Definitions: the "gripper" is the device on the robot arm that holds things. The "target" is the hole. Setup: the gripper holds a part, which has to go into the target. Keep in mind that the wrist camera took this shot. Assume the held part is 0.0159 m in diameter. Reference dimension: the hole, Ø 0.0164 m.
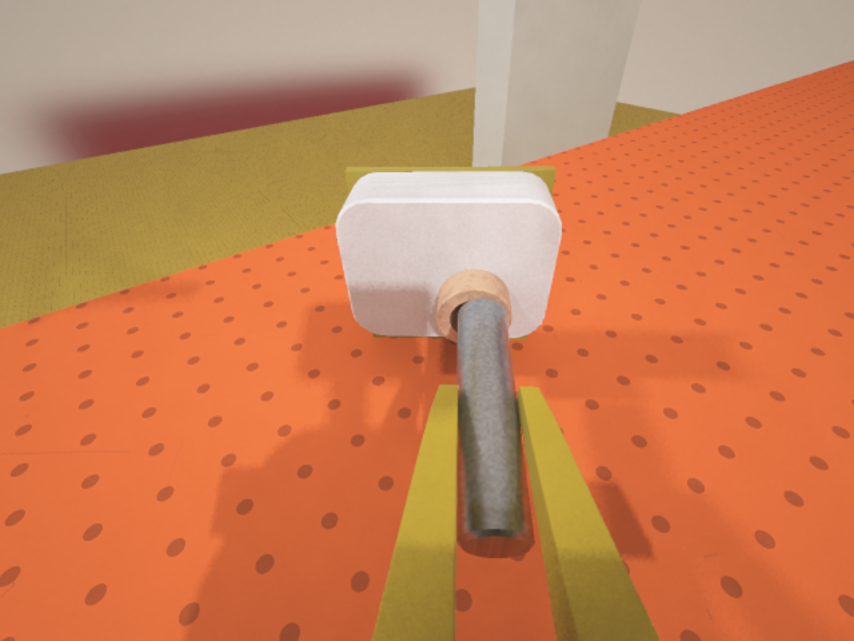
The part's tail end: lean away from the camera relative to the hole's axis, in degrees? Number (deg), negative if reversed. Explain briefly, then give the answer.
If it were straight, the part would be seen about 40° from end-on
It's seen about 43° from end-on
Its tail end leans 43 - 40 = 3° farther from the camera, so its tip points closer to the camera
Final answer: 3
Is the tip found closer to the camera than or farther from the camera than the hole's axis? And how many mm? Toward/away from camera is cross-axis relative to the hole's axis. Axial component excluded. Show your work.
Tip at (481, 314), hole at (473, 319)
Gap along the axis ≈ 1.4 mm
Pushed straight in, it lands at (481, 312)
Its miss has a component of 7.5 px closer to the camera
Scale that way ≈ 2.3 px/mm
Offset = 7.5 / 2.3 = 3.3 mm
Final answer: 3.3 mm closer
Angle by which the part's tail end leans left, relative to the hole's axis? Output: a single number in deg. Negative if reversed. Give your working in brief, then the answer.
Tip at (481, 314)
50 mm back along its center line: (490, 459)
If it were straight, that would be at (489, 452)
The difference has a component of 1.1 px right
At about 4.3 px/mm, that's 1.1 / 4.3 = 0.3 mm
Its tail end leans asin(0.3 / 50) = 0° that way
Final answer: 0
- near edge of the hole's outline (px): (472, 300)
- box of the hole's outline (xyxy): [449, 300, 498, 337]
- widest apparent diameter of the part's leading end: 42 px
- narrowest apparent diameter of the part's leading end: 31 px
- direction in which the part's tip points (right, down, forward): [0.05, -0.70, 0.72]
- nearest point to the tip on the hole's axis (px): (474, 322)
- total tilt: 3°
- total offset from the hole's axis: 4.2 mm
